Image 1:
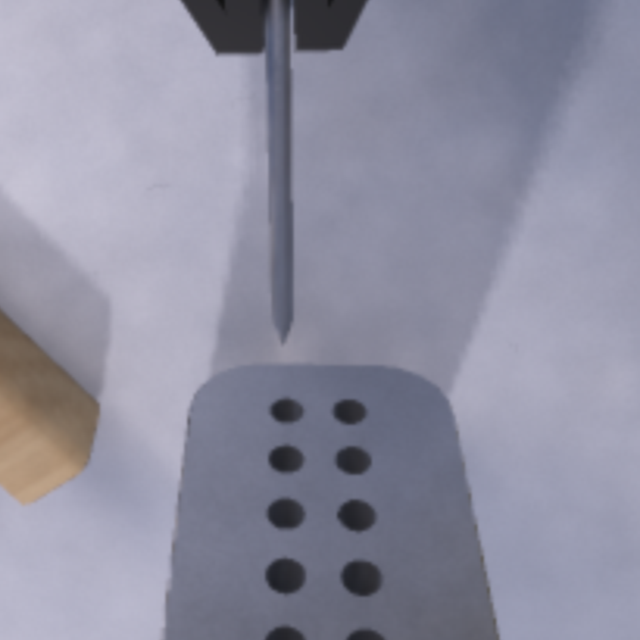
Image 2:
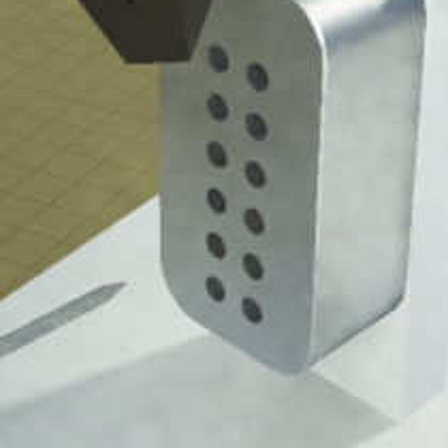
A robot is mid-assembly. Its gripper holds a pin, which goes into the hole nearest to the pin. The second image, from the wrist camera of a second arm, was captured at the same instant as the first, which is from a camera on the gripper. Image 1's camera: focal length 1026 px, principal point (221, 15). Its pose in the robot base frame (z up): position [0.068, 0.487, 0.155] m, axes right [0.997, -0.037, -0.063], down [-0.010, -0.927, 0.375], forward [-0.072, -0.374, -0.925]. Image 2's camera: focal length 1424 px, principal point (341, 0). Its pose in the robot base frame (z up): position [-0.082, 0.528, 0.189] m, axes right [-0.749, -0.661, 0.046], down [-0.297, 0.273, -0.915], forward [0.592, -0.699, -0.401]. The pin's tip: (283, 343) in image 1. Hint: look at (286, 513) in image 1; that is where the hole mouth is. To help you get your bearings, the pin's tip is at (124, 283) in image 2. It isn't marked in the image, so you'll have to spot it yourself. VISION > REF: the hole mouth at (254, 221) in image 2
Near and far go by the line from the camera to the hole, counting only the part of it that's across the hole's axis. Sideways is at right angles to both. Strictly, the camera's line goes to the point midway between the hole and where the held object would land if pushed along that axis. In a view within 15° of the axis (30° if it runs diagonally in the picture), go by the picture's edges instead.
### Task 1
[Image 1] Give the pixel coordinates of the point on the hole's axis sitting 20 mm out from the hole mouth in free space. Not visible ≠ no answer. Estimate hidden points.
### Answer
(284, 397)
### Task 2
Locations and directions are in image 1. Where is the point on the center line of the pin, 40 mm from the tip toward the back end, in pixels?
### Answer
(278, 47)
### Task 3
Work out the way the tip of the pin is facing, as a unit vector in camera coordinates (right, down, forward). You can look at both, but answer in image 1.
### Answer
[0.04, 0.92, 0.39]
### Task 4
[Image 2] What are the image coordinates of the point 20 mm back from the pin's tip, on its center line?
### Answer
(23, 335)
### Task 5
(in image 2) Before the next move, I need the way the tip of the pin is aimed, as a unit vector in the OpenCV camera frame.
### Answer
[0.66, -0.26, 0.70]
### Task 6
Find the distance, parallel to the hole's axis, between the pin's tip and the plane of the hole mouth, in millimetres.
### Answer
29.7 mm
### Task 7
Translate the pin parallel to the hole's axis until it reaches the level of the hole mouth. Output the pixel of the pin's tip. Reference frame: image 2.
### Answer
(254, 213)
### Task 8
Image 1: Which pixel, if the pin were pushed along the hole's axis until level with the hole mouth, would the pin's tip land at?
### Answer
(286, 523)
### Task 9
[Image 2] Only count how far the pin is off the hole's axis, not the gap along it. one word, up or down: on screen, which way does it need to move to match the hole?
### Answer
down
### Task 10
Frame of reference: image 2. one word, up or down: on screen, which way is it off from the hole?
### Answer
up
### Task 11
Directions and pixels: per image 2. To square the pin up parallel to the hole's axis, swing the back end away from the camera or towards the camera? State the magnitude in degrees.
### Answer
Away, 1°
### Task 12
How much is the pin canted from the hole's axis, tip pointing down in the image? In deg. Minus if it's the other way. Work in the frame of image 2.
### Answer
1
